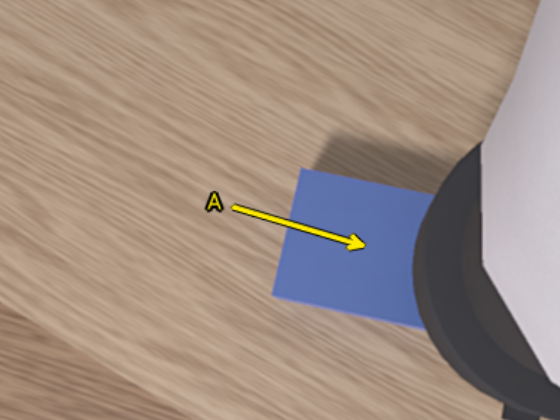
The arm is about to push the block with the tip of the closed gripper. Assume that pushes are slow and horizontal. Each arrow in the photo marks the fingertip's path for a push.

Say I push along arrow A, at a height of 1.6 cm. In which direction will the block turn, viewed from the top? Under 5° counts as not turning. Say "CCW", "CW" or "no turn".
no turn
